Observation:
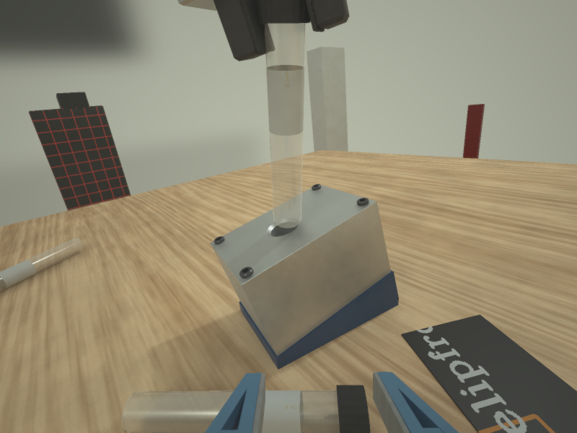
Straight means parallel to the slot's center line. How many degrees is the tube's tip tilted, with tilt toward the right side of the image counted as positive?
-16°
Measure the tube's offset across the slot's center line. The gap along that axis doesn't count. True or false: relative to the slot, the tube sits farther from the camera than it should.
False
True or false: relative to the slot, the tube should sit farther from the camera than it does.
True
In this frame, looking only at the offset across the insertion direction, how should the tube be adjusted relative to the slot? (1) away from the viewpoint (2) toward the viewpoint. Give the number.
1
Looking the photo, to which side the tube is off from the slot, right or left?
Right
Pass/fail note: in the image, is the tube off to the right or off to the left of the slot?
Off to the right
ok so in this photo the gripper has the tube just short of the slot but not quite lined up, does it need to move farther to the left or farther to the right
farther to the left
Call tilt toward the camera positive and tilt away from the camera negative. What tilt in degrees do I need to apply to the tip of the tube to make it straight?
+11°
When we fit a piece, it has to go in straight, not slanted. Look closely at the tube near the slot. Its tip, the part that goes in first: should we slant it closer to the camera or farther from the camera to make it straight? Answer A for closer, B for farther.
A
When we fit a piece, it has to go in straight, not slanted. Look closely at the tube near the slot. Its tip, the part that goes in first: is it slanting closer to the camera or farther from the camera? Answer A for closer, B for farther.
B
